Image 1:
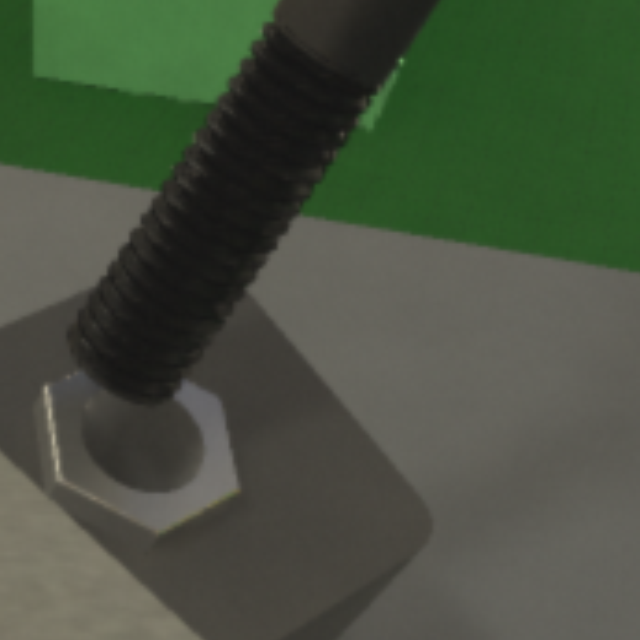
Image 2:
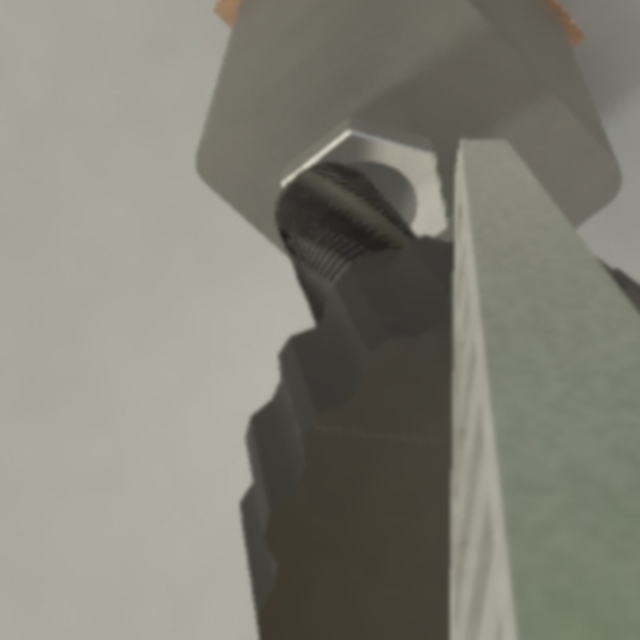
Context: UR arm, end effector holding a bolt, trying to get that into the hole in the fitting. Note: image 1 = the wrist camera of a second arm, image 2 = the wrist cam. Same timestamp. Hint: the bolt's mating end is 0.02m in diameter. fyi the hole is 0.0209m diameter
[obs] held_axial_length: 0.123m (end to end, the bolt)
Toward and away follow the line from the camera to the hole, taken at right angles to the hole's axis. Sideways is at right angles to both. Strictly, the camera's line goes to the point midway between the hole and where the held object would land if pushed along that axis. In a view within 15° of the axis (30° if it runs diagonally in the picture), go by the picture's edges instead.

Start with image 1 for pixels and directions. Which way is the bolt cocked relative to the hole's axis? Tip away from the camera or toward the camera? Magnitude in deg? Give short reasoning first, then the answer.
If it were straight, the bolt would be seen about 41° from end-on
It's seen about 63° from end-on
Its rear end leans 63 - 41 = 22° away from the camera, so its tip points toward the camera
Answer: toward, 22°
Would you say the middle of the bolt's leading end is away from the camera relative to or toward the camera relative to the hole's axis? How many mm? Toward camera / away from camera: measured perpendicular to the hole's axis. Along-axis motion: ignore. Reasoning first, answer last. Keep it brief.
Image 1: tip at (119, 366), hole at (143, 437)
Image 2: tip at (326, 210), hole at (366, 206)
Let g be the gap along the axis, d the offset away from image 1's camera, and s the offset to the right in image 1
s ≈ -9.1 mm
In image 1 it looks 7.4 mm out along the axis: 0.64 g + 0.77 d + 0.02 s = 7.4
In image 2 it looks 0.6 mm out along the axis: 0.54 g - 0.77 d + 0.32 s = 0.6
Solving: g = 9.4 mm, d = 2.0 mm
Answer: away, 2.0 mm
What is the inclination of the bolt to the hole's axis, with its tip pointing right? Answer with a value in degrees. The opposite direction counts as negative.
-3
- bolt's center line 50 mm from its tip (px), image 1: (288, 109)
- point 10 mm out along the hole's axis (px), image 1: (165, 402)
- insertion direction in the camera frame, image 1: [-0.24, 0.67, 0.70]
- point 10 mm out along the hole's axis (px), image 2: (366, 235)
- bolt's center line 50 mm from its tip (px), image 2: (376, 291)
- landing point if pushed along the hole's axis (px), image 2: (328, 184)
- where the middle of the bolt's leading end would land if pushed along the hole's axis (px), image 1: (99, 399)
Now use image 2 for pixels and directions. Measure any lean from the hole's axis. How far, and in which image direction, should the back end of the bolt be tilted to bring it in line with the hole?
10° to the left
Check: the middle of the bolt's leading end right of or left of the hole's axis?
left
